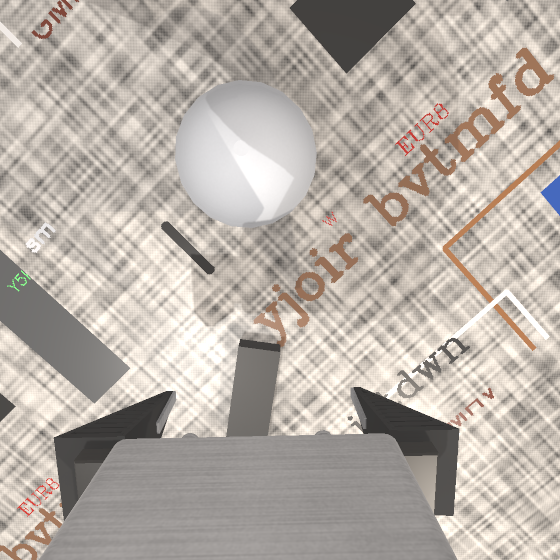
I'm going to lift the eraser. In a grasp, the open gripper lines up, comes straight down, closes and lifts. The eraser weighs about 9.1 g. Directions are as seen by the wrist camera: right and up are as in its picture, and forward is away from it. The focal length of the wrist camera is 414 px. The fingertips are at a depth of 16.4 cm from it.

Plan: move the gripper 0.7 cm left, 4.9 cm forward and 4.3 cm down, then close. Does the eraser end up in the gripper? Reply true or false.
false

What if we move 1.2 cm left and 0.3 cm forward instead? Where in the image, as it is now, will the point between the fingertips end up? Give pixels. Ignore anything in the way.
(233, 391)
